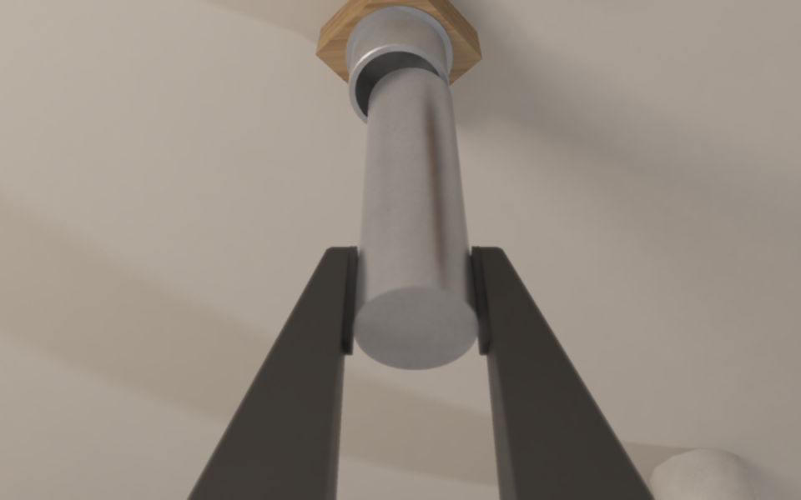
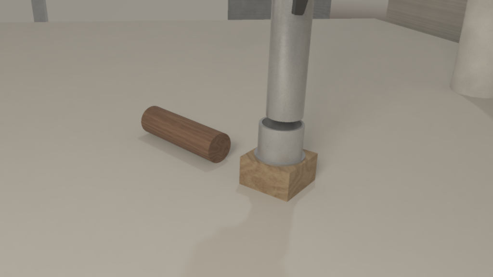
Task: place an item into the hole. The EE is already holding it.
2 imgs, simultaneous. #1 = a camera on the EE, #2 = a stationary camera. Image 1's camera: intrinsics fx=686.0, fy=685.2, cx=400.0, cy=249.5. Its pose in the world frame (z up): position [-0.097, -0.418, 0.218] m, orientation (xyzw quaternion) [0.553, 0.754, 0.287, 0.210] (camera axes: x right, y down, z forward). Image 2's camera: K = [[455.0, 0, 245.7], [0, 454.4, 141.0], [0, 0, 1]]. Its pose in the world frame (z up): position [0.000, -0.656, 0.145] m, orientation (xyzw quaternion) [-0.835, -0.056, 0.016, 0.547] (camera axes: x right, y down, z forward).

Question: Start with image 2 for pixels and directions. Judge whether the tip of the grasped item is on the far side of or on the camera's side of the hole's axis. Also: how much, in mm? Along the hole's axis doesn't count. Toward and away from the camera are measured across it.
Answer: Far side, 4 mm
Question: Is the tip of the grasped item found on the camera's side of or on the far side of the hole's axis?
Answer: Far side
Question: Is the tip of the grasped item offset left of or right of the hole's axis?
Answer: Right
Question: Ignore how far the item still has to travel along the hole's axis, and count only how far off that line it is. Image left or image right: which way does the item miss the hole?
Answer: Image right
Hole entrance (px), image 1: (398, 92)
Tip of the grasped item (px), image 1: (410, 106)
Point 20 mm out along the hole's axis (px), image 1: (398, 129)
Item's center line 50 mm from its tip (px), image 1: (413, 217)
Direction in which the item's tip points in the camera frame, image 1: [0.00, -0.67, 0.75]
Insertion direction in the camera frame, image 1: [0.00, -0.67, 0.75]
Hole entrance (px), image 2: (281, 122)
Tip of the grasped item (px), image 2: (284, 115)
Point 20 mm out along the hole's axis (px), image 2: (283, 92)
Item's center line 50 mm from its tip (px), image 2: (290, 35)
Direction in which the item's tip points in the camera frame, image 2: [-0.03, 0.92, 0.40]
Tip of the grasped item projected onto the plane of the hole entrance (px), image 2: (284, 120)
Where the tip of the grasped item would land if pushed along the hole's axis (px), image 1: (410, 100)
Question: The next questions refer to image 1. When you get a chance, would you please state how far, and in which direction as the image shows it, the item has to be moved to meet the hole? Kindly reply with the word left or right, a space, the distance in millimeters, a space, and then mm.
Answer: left 3 mm
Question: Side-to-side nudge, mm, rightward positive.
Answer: -3 mm
